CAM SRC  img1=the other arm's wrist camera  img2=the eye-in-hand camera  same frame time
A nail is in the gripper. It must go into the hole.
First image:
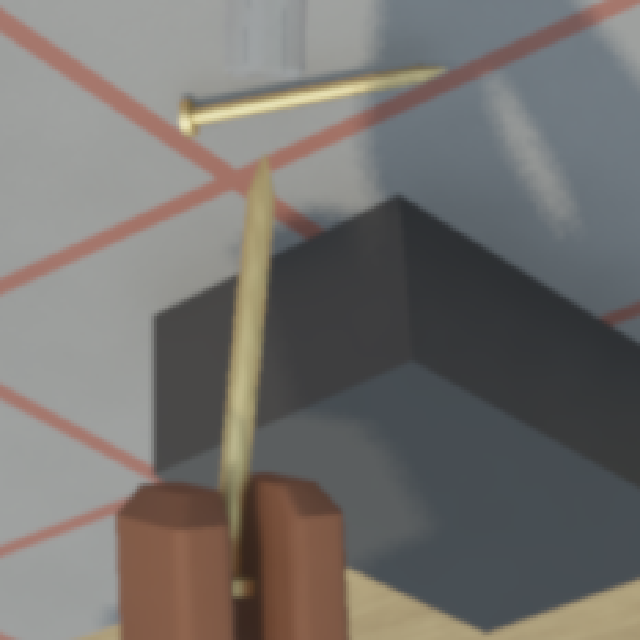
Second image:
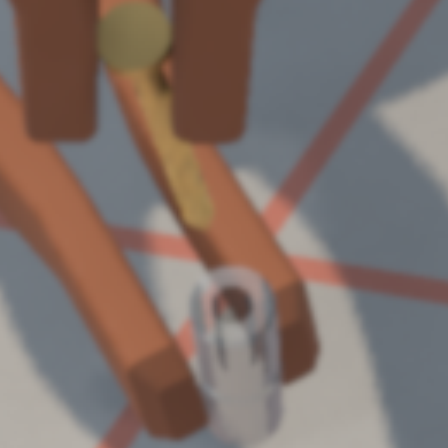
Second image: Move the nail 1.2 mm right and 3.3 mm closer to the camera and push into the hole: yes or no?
No. Swing the nail's tail end 5° right, pivoting on its tip. Then make that move, and slide it straight in.
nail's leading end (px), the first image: (265, 154)
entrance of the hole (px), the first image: (264, 75)
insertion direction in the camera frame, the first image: [0.03, -0.99, 0.17]
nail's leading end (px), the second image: (205, 229)
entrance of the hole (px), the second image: (232, 304)
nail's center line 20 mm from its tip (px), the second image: (159, 107)
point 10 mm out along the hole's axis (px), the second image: (226, 251)
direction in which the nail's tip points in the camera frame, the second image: [0.20, 0.42, 0.88]
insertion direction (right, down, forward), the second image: [0.12, 0.42, 0.90]
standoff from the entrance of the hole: 5.9 mm
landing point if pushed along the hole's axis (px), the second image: (209, 261)
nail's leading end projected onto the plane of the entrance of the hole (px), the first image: (266, 71)
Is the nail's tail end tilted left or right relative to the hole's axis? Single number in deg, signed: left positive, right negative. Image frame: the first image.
4
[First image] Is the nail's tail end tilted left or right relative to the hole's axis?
left
